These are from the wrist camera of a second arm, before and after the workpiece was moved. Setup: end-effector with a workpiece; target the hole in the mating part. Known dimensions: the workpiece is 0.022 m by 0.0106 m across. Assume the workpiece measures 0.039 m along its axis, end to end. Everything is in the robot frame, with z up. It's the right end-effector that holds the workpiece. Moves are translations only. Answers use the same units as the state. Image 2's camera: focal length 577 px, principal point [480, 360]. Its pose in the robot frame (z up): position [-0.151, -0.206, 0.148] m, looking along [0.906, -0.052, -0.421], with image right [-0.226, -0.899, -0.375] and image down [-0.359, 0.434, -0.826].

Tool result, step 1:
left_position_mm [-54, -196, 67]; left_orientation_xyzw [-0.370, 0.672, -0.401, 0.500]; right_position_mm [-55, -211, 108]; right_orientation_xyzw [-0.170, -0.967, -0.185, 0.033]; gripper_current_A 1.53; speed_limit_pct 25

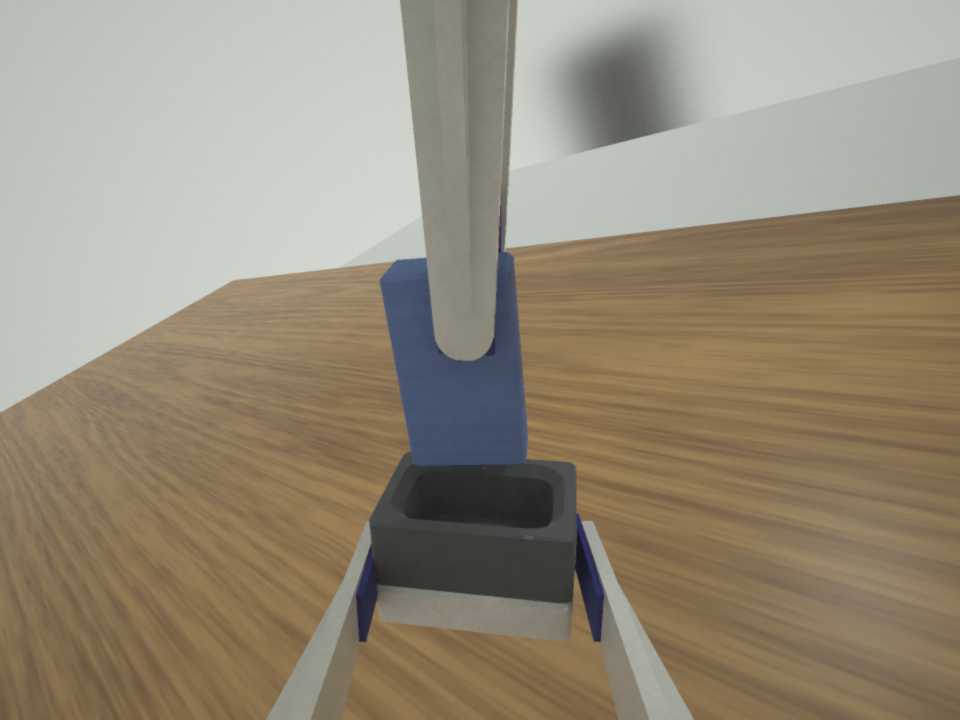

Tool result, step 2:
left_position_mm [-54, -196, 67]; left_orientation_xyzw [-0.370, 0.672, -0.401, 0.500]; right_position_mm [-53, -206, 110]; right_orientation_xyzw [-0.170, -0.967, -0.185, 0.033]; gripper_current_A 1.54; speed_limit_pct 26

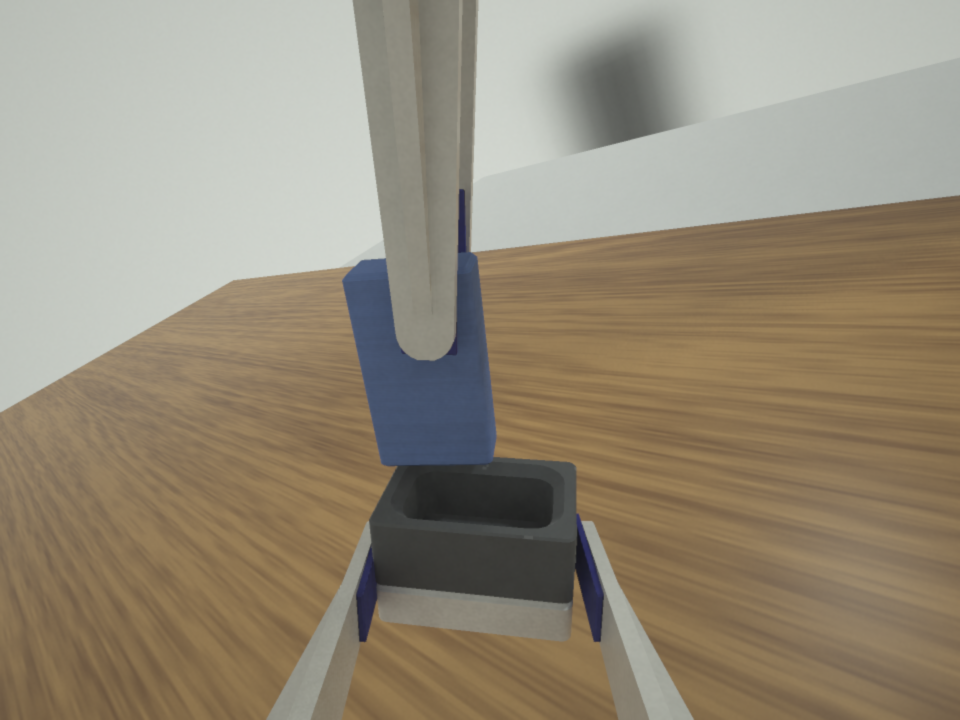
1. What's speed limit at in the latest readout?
26%

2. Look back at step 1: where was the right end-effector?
[-55, -211, 108]

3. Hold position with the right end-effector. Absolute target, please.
[-53, -206, 110]
